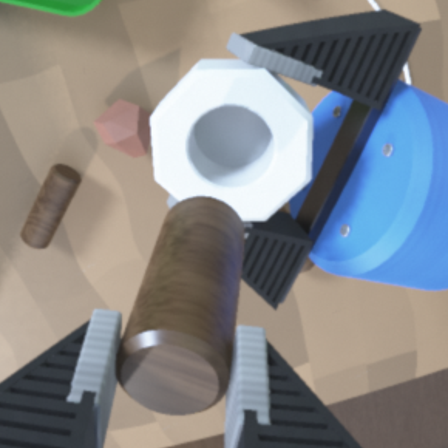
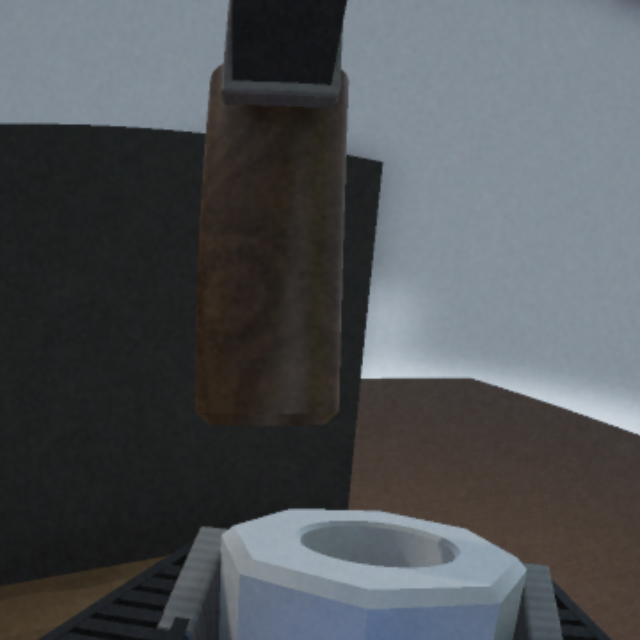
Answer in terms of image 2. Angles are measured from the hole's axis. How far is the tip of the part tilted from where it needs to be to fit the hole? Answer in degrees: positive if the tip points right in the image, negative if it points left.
+4°
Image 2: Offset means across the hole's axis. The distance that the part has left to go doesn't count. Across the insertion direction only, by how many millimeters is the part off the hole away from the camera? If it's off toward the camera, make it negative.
+2 mm
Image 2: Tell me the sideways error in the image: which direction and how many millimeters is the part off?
Left, 21 mm
